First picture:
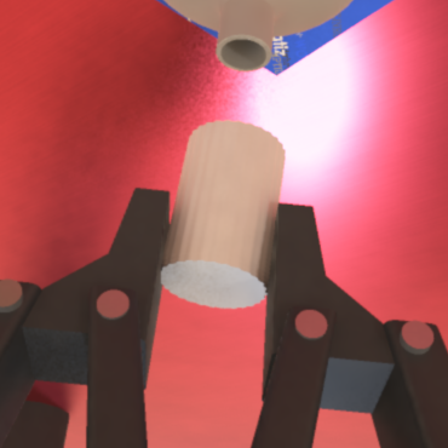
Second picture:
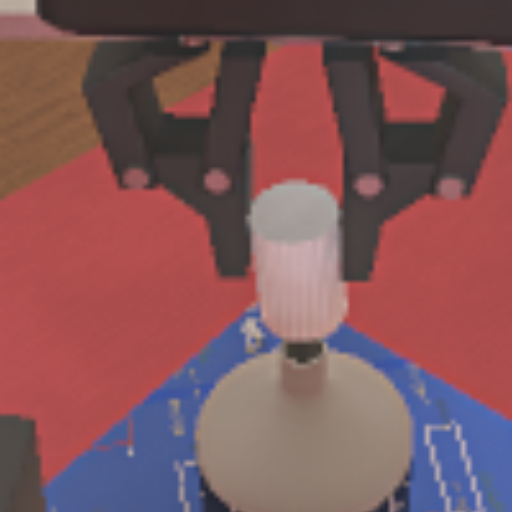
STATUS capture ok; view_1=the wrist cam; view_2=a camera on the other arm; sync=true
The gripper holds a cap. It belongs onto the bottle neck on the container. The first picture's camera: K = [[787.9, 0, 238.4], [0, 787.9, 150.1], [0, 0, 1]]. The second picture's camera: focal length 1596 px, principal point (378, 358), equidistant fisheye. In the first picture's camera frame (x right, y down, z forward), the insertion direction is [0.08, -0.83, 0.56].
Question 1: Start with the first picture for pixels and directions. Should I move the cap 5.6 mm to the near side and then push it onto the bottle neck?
Not yet. Swing the cap's back end 3.8° right, pivoting on its leading end. Then make that move, and guide it straight on.
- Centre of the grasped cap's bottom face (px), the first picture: (237, 149)
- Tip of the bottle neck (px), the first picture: (243, 54)
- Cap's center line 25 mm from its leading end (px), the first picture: (214, 274)
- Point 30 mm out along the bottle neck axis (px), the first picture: (229, 190)
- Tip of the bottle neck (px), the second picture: (303, 348)
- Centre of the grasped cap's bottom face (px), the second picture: (303, 309)
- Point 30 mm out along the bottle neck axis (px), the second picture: (301, 247)
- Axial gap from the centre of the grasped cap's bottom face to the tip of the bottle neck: 17.8 mm
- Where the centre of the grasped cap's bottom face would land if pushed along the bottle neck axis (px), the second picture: (304, 367)
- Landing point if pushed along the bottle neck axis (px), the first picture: (244, 73)

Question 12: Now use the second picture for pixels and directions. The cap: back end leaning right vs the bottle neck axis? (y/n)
No

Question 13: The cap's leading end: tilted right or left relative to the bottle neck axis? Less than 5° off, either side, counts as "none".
none
